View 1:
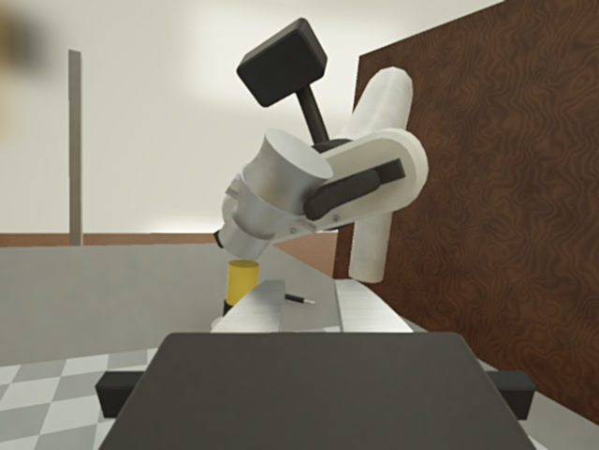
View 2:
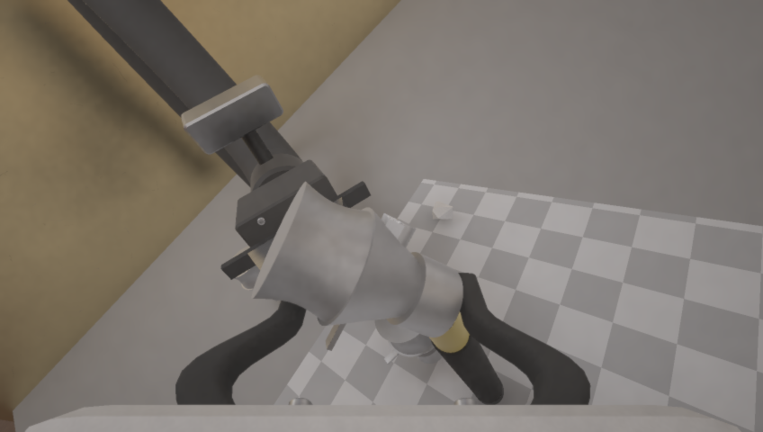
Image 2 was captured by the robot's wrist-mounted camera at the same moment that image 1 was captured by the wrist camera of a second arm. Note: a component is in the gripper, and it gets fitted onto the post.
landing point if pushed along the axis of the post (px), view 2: [446, 313]
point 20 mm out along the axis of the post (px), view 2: [420, 290]
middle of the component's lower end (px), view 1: [240, 242]
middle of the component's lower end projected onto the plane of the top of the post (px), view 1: [239, 261]
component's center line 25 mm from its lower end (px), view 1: [261, 210]

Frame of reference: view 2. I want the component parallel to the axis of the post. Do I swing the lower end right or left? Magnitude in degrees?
left, 34 degrees
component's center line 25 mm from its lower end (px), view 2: [383, 278]
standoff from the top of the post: 11 mm
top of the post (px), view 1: [243, 263]
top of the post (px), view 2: [436, 313]
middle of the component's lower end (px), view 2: [438, 300]
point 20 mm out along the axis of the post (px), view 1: [246, 229]

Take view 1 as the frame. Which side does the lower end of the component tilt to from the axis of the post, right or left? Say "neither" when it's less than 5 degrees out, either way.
left

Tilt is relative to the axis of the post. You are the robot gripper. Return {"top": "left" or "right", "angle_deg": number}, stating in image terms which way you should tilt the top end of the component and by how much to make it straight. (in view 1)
{"top": "left", "angle_deg": 24}
